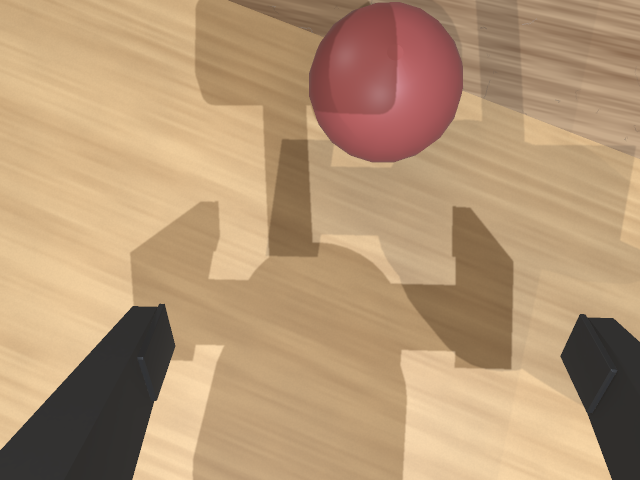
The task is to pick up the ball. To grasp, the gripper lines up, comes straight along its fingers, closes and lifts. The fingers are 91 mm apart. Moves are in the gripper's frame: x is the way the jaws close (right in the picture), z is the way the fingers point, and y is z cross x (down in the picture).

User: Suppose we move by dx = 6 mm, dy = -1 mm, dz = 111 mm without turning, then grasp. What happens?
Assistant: It's held firmly, and lifts cleanly.

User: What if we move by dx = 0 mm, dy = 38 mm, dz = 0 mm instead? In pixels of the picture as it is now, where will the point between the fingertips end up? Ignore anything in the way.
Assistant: (360, 425)

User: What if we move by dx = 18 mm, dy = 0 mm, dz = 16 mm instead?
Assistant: (436, 285)
